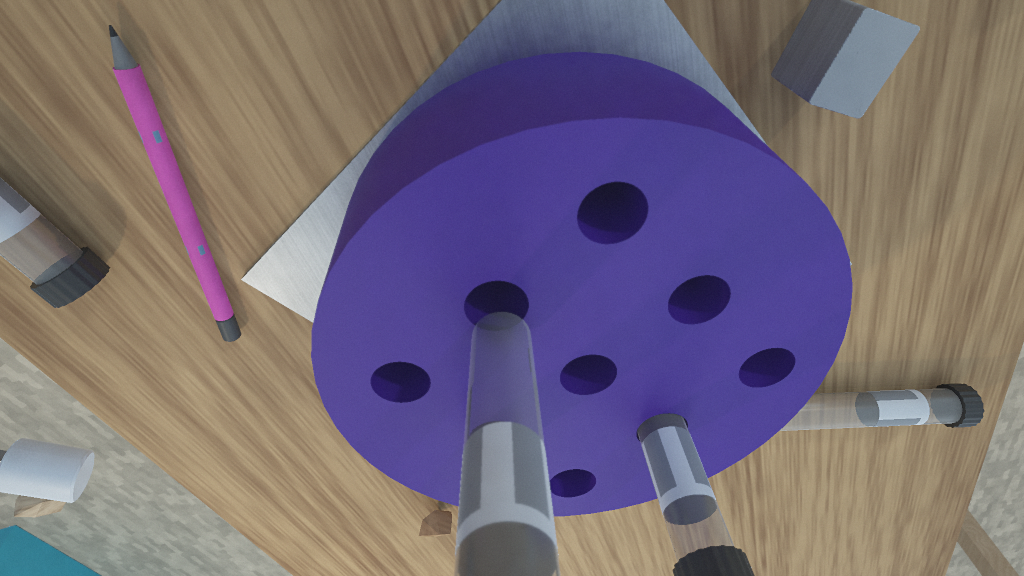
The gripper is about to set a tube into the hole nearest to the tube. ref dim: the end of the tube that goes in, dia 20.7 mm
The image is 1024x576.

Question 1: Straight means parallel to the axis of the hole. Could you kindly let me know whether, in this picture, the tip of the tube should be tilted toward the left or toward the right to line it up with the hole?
The tip should be tilted toward the left.
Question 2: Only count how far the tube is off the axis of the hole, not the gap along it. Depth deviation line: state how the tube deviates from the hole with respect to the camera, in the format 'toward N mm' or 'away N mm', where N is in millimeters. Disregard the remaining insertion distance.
away 11.1 mm
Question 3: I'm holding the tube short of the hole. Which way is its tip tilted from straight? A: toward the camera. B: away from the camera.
B
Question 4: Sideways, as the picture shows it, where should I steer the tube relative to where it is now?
Further left
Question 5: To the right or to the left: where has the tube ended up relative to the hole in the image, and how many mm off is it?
To the right, 0.8 mm
